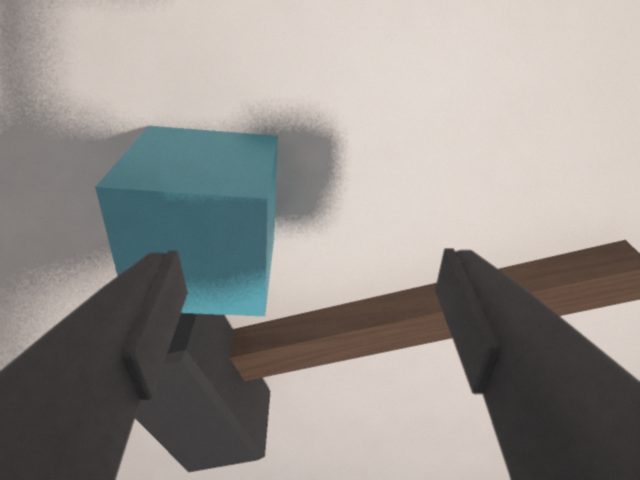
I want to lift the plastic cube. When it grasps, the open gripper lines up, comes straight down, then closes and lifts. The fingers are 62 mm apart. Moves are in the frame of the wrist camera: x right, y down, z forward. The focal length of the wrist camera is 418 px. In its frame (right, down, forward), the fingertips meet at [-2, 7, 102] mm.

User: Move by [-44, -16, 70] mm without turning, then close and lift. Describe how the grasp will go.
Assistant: It's held firmly, and lifts cleanly.

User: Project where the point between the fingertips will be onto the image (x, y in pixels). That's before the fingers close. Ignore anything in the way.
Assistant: [207, 219]
